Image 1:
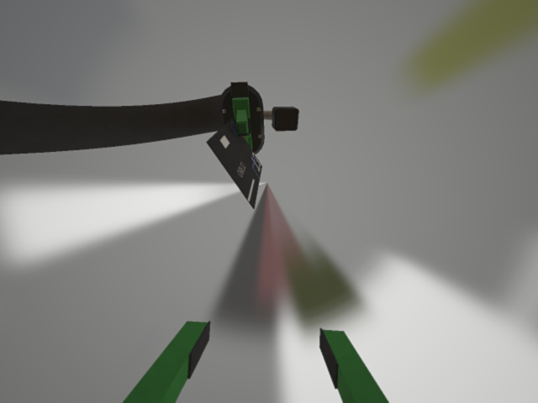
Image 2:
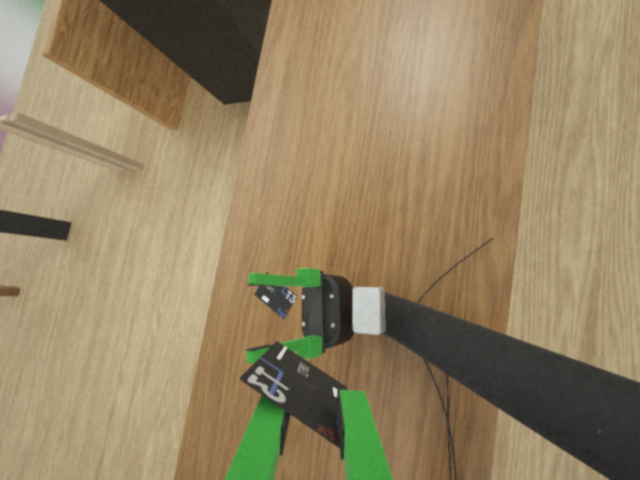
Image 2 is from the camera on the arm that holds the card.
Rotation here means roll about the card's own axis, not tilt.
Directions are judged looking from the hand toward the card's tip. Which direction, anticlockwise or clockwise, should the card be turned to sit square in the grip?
Anticlockwise
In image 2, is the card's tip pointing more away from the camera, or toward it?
Away
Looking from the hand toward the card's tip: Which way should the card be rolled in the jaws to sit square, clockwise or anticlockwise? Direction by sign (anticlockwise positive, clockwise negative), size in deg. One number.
+28
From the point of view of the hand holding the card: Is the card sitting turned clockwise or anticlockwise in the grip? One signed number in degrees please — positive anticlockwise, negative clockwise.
-28
